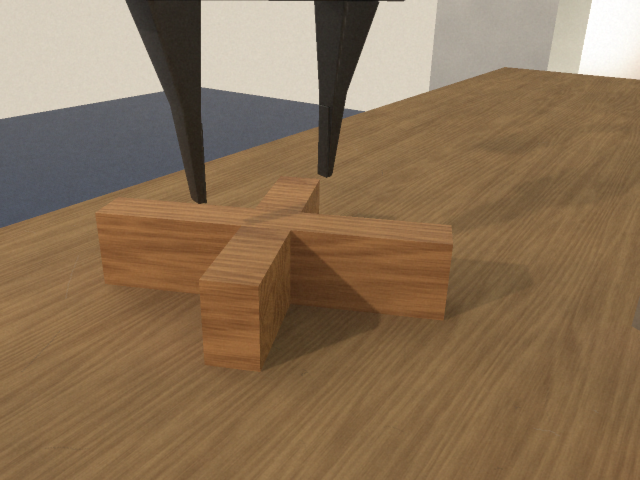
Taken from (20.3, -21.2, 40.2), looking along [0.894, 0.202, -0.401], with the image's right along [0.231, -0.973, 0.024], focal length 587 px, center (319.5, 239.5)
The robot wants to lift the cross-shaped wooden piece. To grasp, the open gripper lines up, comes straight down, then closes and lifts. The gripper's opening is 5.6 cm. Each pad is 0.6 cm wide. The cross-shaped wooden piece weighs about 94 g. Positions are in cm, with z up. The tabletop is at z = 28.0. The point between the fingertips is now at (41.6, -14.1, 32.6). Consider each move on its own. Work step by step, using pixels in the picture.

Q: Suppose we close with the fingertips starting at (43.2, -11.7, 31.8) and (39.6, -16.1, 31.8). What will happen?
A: Open fingertips: (226, 188) and (300, 229)
Their height above the table: 3.8 cm
Way in: clear.
Between the pads: nothing. They close 0.5 cm short of it.
Answer: The fingers miss it, and close on air.

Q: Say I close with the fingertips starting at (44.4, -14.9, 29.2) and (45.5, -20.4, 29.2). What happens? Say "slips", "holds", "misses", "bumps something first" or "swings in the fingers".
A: Open fingertips: (302, 241) and (423, 245)
Their height above the table: 1.2 cm
Way in: a finger hits the cross-shaped wooden piece at (303, 196).
Answer: bumps something first
